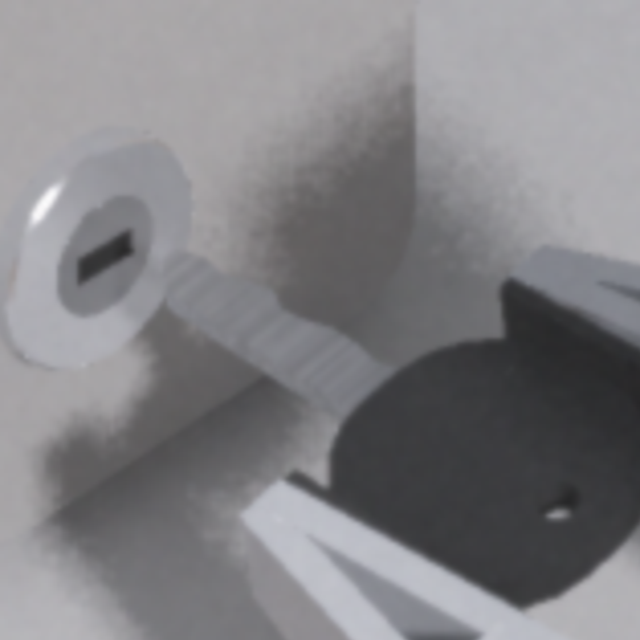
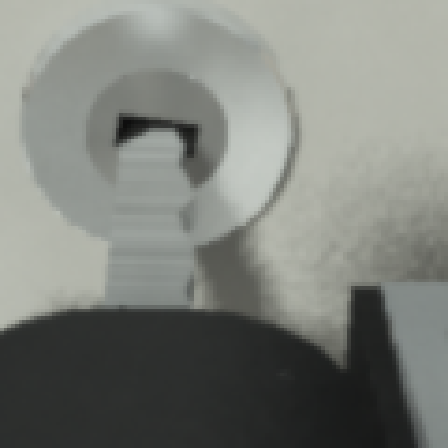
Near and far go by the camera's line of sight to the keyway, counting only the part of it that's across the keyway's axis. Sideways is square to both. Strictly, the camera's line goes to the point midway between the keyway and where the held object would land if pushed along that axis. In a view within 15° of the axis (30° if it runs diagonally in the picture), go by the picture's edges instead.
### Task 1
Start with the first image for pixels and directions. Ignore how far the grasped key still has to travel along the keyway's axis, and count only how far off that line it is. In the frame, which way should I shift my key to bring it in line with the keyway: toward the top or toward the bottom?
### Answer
bottom

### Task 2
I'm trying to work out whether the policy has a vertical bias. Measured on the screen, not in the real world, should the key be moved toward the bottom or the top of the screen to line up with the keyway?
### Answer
Bottom

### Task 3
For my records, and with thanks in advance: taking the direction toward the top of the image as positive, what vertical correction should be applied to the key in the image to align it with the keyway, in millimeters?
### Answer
-2.6 mm

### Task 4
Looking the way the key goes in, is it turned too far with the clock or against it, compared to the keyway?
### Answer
Against it

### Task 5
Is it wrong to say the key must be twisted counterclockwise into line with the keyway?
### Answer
Yes

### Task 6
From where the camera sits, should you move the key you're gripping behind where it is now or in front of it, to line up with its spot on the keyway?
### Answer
Behind

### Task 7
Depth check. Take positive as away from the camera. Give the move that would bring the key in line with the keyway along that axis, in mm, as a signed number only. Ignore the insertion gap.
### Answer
+2.9
